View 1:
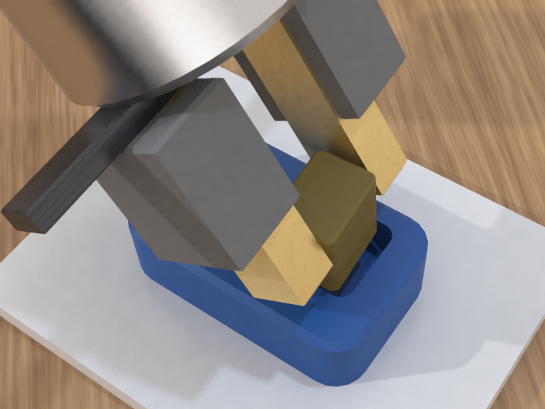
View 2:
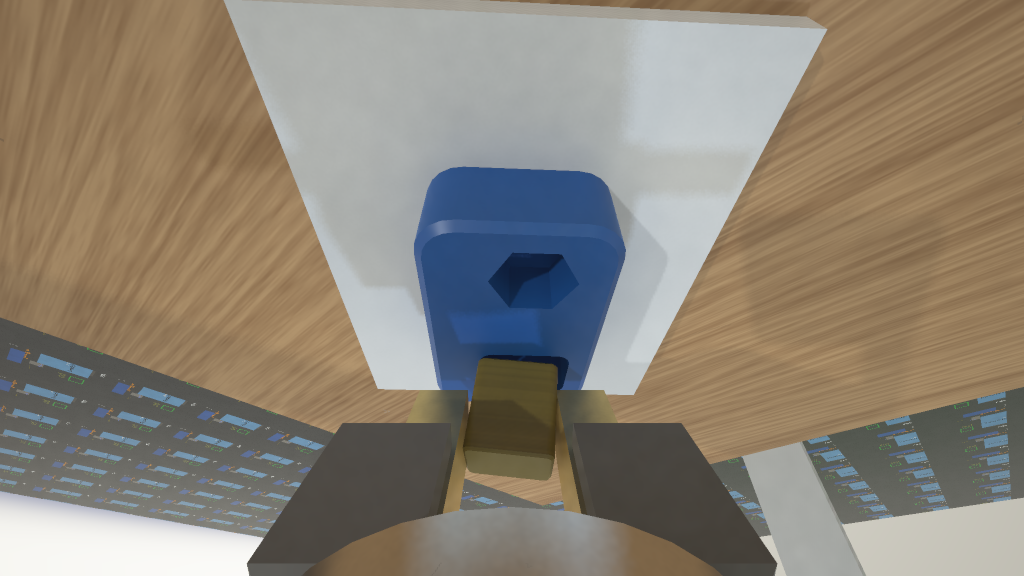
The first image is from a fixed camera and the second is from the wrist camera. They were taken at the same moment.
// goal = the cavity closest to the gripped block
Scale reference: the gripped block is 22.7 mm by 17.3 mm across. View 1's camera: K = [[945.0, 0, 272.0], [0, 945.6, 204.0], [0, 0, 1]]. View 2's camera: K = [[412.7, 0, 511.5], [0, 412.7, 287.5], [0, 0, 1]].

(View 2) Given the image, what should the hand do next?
Swing the gripped block's tail end 6 degrees to the right, pivoting on its leading end. Turn it 2 degrees clockwise, as seen from its tail end. Shift the gripped block 1.6 mm to the right and 1.8 mm further from the camera. Then slide it straight in.
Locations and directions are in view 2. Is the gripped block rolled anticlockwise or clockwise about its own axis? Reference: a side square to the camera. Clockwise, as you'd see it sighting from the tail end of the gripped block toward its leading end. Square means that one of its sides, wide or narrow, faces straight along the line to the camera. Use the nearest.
anticlockwise
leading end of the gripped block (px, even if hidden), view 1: (329, 246)
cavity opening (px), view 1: (338, 247)
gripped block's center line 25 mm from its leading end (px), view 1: (324, 197)
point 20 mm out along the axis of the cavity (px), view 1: (339, 203)
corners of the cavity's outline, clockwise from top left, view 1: (332, 197), (397, 231), (344, 302), (278, 264)
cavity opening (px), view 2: (523, 374)
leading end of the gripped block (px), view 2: (517, 375)
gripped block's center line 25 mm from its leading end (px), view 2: (508, 460)
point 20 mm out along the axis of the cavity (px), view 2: (524, 439)
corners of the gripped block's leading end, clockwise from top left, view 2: (480, 357), (555, 363), (551, 391), (483, 385)
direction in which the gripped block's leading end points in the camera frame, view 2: [0.10, -0.73, 0.67]
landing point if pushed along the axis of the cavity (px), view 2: (517, 371)
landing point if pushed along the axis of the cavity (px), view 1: (329, 249)
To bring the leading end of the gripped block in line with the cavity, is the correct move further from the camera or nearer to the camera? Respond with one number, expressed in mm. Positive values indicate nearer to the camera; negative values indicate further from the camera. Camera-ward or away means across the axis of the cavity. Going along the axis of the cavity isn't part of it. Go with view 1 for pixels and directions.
-0.5
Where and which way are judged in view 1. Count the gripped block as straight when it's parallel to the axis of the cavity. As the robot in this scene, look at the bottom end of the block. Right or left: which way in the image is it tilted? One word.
right
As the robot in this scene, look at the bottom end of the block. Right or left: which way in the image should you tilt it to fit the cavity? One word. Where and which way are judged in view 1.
left
